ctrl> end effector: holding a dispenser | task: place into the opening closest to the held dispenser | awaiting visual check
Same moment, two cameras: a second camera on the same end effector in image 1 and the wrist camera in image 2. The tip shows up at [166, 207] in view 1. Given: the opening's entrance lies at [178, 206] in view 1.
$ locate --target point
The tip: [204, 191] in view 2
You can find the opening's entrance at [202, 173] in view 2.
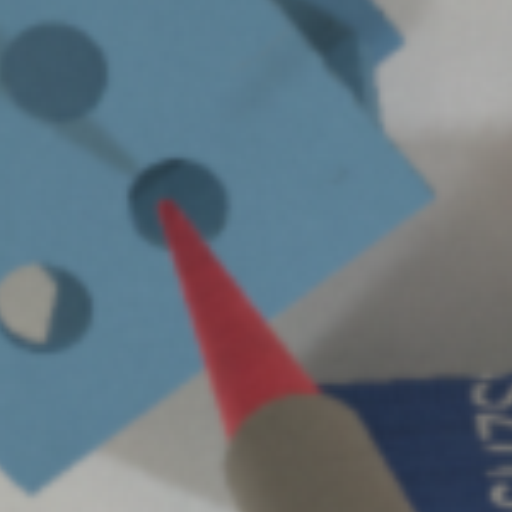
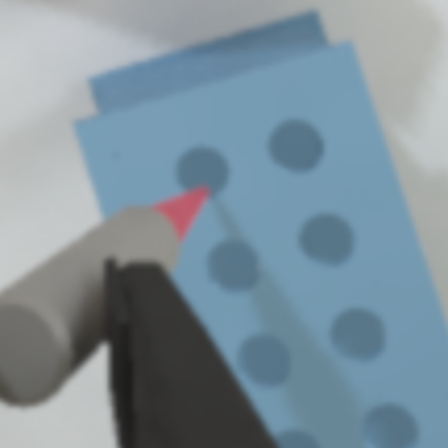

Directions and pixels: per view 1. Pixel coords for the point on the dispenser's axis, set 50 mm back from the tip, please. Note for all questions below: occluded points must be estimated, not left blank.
[296, 459]

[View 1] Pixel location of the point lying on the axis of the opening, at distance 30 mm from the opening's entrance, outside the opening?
[164, 340]

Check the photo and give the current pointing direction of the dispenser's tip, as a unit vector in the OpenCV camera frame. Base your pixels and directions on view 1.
[-0.36, -0.43, 0.83]

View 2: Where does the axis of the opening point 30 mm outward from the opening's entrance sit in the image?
[209, 220]

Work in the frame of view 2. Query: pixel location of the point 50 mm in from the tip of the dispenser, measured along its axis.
[140, 245]

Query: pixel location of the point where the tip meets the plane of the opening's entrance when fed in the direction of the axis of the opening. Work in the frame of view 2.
[203, 184]

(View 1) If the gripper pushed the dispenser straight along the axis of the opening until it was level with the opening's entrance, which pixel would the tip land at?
[168, 189]

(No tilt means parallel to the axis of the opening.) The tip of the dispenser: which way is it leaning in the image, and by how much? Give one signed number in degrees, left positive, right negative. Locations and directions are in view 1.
13°

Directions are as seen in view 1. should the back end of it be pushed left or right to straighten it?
left

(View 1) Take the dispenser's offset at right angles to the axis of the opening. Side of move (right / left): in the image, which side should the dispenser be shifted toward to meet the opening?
Right

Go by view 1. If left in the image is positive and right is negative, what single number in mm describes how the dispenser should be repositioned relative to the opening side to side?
-1 mm

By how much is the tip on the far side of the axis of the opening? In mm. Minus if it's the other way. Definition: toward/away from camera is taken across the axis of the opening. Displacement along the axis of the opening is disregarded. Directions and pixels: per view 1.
-2

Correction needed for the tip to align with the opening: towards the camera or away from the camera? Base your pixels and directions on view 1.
away
